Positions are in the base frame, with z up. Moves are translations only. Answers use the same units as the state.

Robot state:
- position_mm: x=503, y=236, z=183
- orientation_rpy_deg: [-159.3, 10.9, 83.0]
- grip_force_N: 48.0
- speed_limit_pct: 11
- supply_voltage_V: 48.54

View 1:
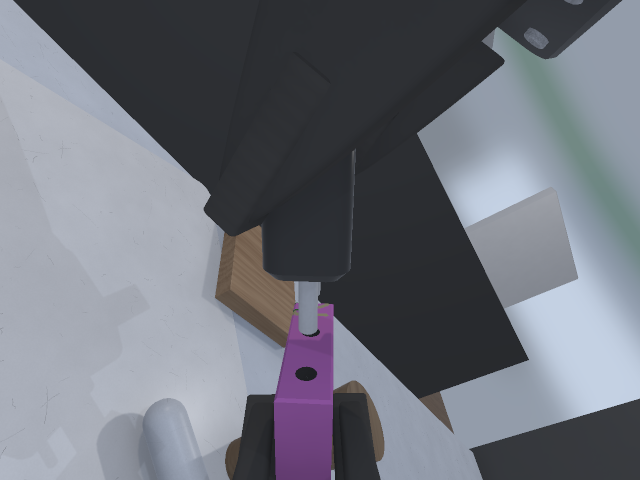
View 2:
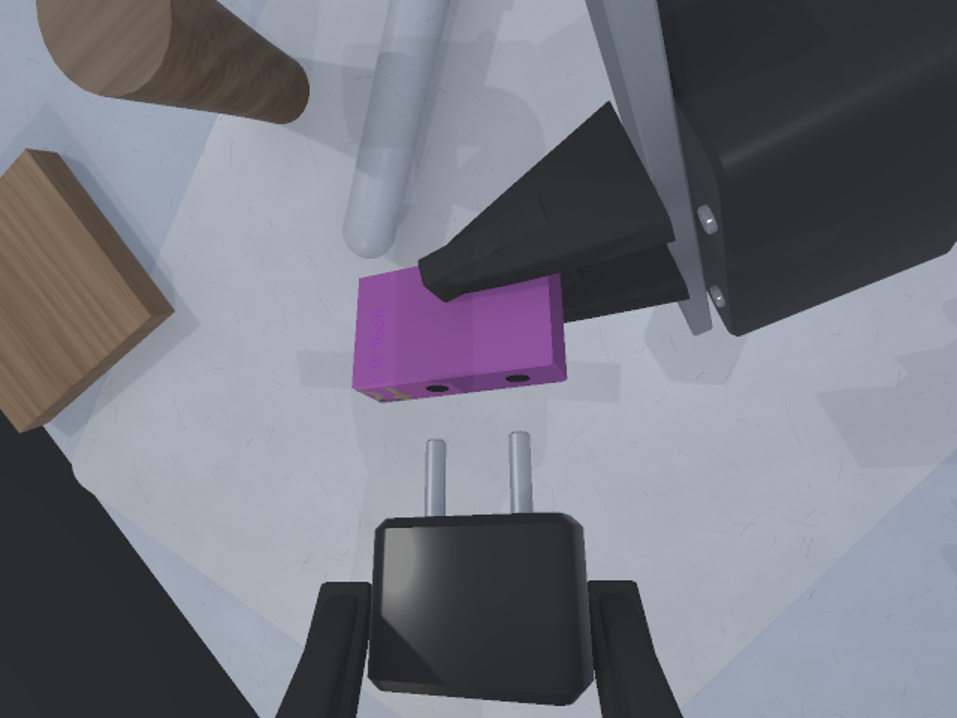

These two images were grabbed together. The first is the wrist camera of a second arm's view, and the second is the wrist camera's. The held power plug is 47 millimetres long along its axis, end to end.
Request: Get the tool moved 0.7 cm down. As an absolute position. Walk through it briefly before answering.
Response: Now at x=503, y=236, z=183
Move by x=0, y=0, z=-7
x: 503 + 0 = 503
y: 236 + 0 = 236
z: 183 - 7 = 176
So: x=503, y=236, z=176
